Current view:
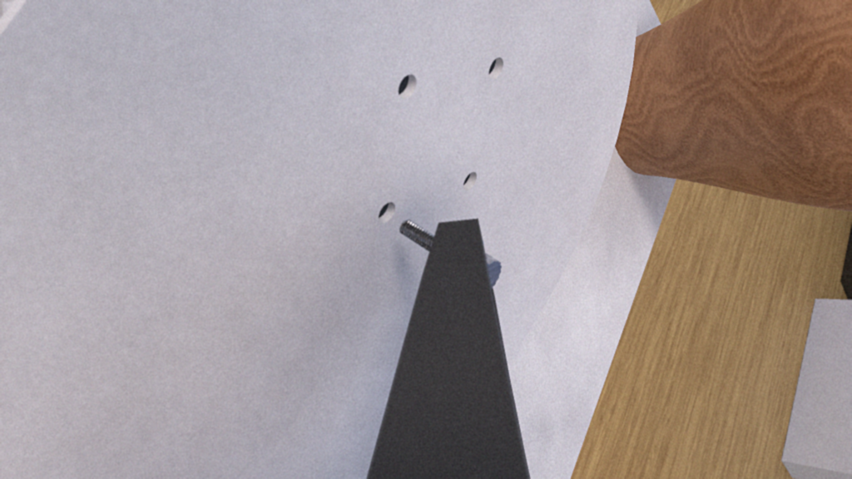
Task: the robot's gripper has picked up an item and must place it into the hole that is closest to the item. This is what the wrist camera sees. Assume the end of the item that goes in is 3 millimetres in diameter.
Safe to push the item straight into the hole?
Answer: Yes. It's lined up and straight, so push it straight in.
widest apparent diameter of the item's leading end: 17 px
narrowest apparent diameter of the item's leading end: 9 px
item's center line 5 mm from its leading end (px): (424, 239)
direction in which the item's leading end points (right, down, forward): [-0.72, -0.47, 0.51]
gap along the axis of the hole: 4 mm
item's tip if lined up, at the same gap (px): (404, 223)
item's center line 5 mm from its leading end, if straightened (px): (424, 239)
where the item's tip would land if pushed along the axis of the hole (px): (387, 214)
